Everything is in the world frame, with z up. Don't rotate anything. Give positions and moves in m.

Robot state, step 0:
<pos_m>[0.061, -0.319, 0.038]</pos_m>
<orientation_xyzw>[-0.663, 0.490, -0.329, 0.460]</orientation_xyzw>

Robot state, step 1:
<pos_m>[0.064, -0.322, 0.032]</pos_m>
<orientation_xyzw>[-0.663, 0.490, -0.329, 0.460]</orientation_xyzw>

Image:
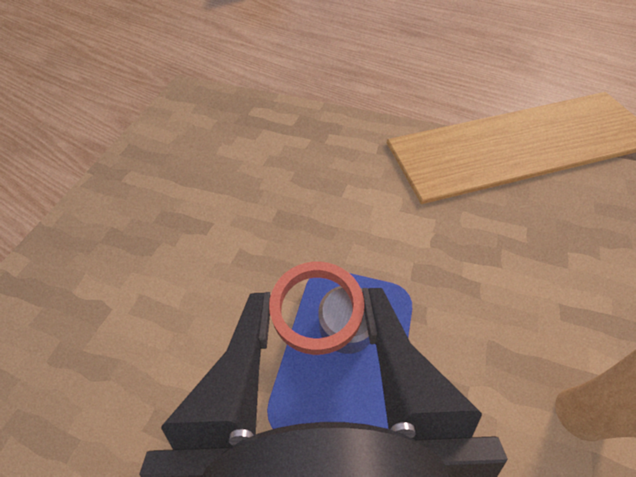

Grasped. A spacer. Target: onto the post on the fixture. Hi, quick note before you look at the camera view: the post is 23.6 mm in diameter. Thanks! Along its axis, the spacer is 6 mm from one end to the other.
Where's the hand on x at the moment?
0.064 m
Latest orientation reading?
[-0.663, 0.490, -0.329, 0.460]
